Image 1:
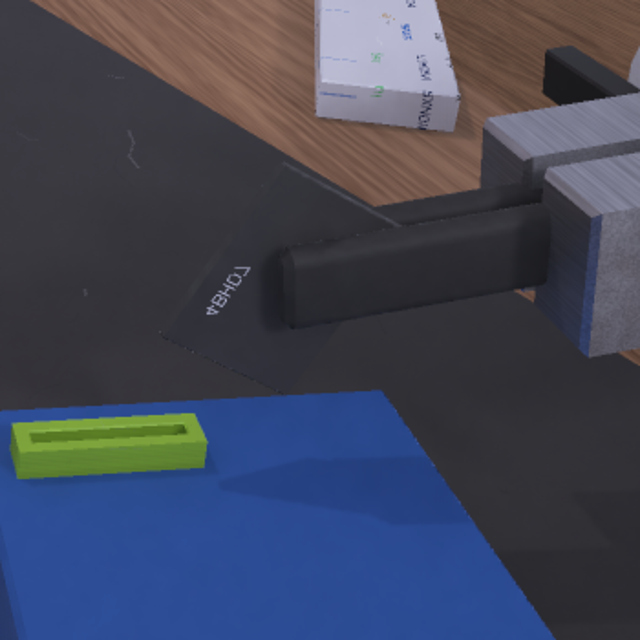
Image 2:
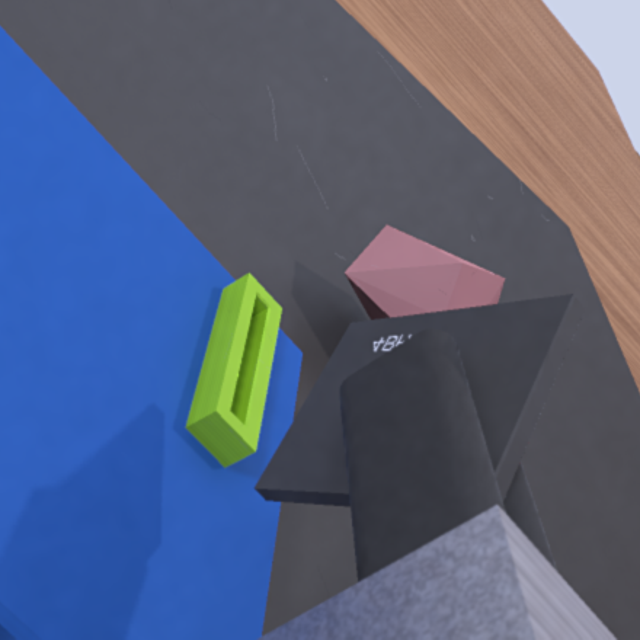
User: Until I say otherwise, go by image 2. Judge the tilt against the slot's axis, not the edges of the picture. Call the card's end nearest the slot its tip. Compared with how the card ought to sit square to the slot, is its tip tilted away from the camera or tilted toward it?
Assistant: Away from the camera
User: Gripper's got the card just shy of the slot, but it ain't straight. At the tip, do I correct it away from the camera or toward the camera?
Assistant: Toward
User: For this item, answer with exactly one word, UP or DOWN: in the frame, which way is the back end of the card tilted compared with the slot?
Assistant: DOWN
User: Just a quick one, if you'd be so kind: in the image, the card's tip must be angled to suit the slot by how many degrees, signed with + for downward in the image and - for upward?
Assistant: +14.7°
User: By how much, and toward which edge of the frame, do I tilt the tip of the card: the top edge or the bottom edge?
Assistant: 14.7° toward the bottom edge
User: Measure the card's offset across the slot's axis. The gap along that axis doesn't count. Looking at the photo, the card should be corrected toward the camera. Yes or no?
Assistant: No
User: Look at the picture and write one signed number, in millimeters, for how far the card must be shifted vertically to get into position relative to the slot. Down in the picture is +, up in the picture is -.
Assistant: -8.8 mm
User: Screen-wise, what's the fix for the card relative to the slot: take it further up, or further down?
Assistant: Take it further up on the screen.
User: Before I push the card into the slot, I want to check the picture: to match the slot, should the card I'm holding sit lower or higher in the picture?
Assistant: higher
